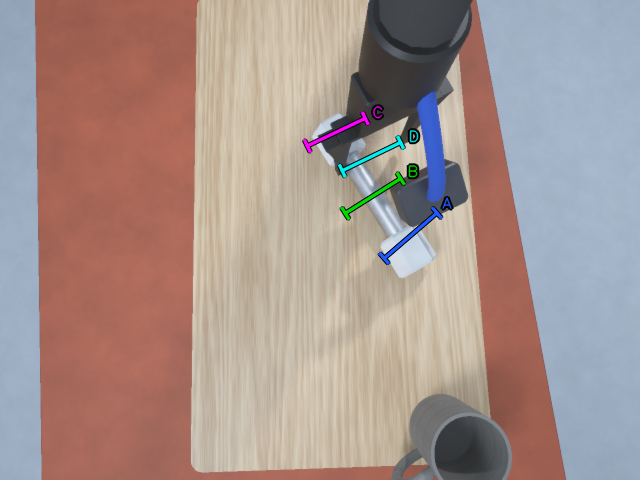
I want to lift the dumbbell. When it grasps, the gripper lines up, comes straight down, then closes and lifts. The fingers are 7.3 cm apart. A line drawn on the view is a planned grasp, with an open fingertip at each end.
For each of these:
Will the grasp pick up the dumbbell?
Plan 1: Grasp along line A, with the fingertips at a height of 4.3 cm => No
